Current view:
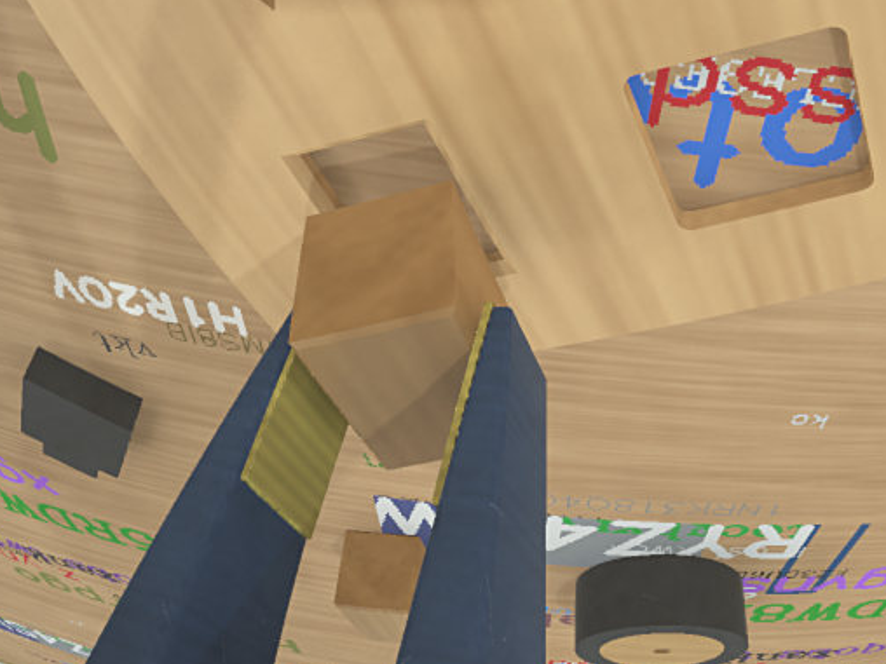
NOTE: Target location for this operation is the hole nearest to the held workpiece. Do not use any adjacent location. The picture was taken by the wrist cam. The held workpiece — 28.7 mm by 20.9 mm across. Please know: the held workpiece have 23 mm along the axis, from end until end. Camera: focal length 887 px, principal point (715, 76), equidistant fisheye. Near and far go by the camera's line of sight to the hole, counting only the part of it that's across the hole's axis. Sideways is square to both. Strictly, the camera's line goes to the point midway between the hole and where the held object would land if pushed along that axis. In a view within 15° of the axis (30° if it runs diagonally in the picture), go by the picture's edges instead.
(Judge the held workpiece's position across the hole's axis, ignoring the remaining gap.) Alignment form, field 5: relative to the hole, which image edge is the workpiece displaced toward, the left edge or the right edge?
Right edge

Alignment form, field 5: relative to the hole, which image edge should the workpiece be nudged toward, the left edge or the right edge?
Left edge

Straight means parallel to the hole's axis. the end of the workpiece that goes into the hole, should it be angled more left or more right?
right

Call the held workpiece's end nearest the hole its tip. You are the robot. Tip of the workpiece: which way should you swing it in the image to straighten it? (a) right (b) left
a

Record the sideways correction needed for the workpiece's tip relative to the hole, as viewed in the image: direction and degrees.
Right, 8°

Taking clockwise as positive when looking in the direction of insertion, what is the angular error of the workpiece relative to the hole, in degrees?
7°

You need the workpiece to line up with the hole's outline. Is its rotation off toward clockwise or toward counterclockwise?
It's off toward clockwise.

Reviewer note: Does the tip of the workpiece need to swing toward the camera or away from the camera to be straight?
The tip needs to swing 6° toward the camera.

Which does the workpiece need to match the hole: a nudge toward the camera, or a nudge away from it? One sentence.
It needs a nudge away from the camera.

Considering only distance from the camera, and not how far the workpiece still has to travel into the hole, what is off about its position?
It is too close to the camera

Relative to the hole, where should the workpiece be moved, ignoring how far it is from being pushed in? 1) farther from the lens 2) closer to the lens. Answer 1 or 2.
1
